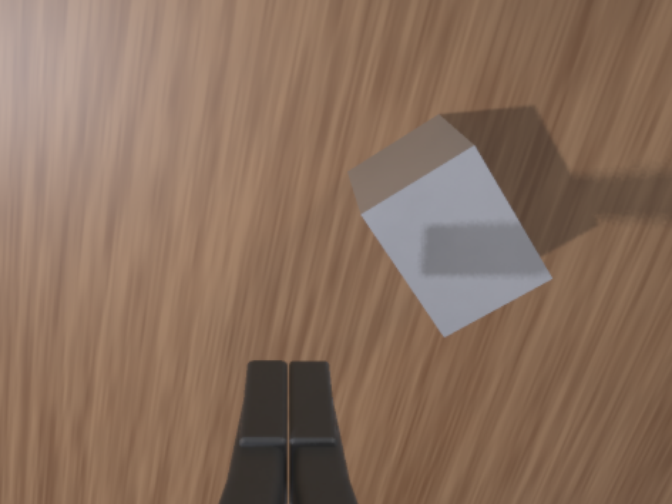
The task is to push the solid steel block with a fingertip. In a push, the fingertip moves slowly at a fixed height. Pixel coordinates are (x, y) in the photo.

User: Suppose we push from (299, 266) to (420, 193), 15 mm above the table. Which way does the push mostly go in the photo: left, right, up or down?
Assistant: right

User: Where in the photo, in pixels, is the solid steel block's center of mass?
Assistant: (441, 220)

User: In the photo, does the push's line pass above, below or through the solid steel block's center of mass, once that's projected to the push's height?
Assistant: Above it

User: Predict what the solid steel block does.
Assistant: It slides, and turns clockwise by about 35° (seen from above).
